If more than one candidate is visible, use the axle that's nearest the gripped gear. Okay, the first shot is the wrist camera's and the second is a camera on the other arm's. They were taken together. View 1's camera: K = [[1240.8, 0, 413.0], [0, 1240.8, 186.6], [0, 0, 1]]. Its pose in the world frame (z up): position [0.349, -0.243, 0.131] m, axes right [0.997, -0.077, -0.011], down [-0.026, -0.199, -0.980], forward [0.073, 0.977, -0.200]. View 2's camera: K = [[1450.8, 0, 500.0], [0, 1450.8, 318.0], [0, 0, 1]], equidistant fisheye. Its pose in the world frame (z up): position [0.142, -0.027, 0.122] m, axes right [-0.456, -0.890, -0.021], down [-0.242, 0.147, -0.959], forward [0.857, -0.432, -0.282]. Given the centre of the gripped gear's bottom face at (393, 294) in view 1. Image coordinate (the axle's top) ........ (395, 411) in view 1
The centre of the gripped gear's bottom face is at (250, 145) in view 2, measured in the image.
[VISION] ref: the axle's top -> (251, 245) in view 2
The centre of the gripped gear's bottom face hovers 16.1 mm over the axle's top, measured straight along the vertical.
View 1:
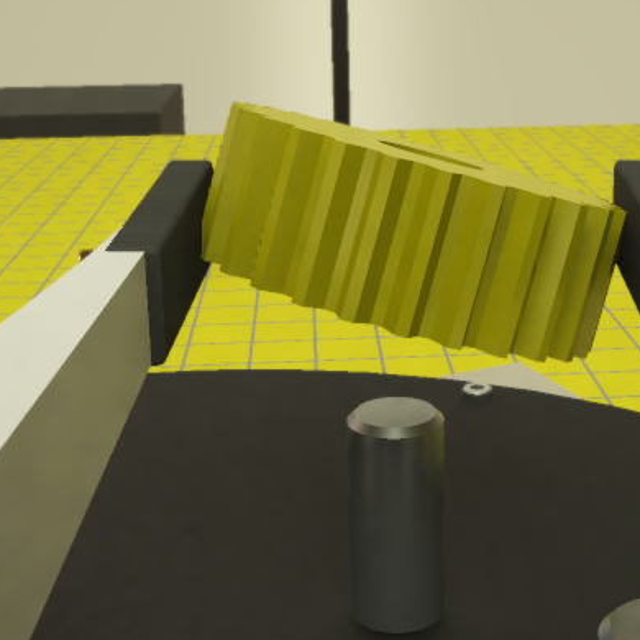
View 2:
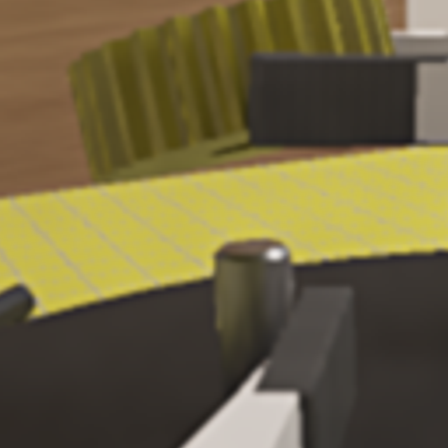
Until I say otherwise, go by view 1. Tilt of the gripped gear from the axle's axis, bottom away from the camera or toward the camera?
toward
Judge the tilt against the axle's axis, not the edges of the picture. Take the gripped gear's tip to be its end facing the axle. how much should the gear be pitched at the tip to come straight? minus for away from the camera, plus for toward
-7°
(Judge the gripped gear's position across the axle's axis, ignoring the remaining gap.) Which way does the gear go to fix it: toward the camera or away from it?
Away from the camera, 0.9 mm.
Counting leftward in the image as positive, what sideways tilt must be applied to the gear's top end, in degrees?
16°
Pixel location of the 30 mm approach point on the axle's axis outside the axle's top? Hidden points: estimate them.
(392, 183)
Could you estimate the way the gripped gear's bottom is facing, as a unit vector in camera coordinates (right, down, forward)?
[-0.26, 0.96, 0.08]
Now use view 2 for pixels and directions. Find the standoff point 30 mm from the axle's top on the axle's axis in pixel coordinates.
(240, 56)
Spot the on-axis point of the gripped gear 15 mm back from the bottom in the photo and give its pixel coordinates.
(229, 52)
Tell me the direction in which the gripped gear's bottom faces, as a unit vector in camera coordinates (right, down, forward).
[0.23, 0.97, 0.07]
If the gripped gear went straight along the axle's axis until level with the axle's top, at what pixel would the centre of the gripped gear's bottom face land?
(256, 245)
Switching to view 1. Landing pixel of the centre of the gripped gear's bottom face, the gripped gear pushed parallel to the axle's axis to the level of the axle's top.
(395, 414)
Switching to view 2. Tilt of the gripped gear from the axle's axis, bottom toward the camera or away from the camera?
toward
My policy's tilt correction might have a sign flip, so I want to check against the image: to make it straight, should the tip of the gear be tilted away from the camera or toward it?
The tip should be tilted away from the camera.
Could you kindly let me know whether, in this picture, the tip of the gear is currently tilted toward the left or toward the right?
The tip is tilted toward the right.
